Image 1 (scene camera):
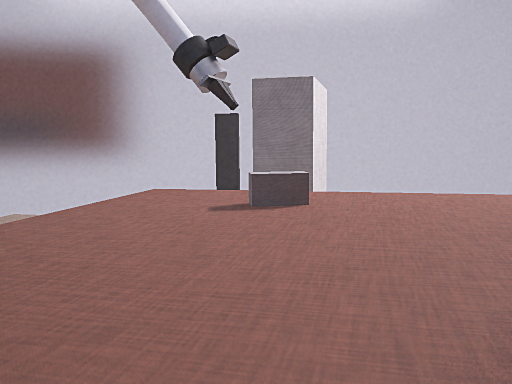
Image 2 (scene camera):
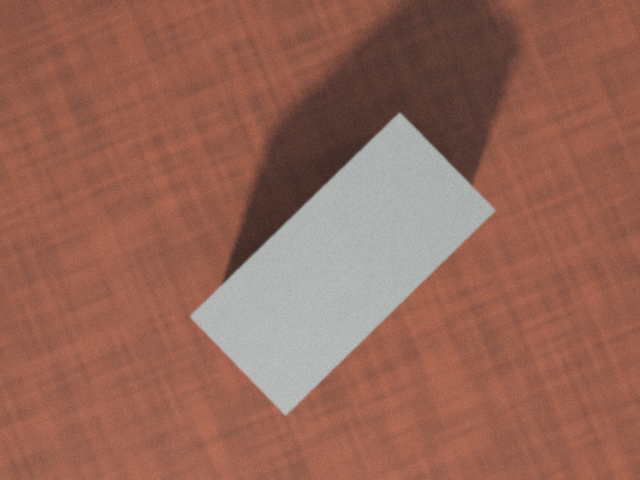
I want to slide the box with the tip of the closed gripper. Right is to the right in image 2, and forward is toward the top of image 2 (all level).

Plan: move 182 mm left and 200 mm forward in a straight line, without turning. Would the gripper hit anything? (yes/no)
no
